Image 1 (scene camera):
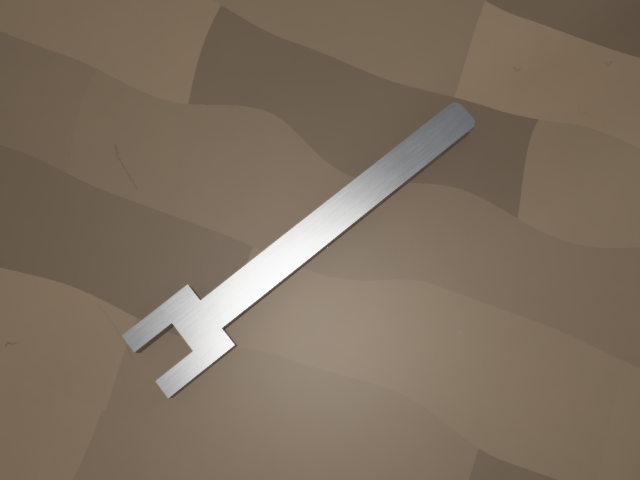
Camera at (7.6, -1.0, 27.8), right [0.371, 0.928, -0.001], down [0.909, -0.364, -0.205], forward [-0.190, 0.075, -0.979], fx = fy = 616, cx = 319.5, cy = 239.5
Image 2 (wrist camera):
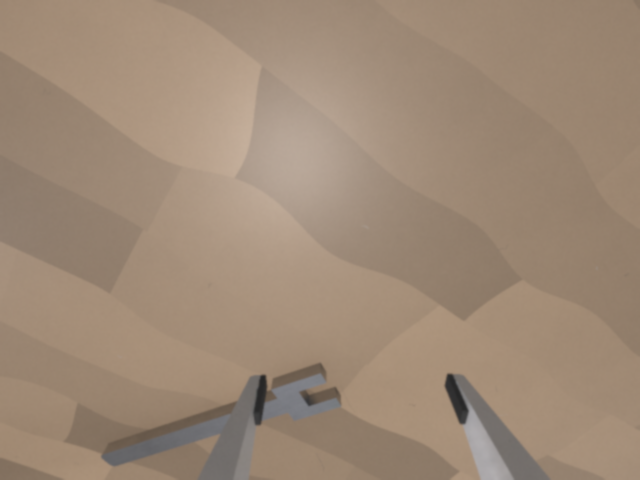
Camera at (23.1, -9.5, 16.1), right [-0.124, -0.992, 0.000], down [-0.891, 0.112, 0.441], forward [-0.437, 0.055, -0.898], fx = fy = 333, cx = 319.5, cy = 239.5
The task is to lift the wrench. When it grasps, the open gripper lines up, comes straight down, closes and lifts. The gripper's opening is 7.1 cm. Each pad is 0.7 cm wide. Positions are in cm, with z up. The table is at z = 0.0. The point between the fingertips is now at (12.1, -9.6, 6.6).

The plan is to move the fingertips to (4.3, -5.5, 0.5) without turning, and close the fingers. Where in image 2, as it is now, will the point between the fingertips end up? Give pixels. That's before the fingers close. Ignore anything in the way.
(294, 393)

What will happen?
It's held firmly, and lifts cleanly.

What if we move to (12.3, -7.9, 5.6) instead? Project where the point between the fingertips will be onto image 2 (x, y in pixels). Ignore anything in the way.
(312, 360)

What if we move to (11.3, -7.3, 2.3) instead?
(305, 329)

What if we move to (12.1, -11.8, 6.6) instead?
(411, 374)

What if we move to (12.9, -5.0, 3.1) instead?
(253, 317)

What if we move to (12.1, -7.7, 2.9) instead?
(311, 322)

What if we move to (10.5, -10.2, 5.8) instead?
(369, 389)

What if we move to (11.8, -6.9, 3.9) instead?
(294, 344)
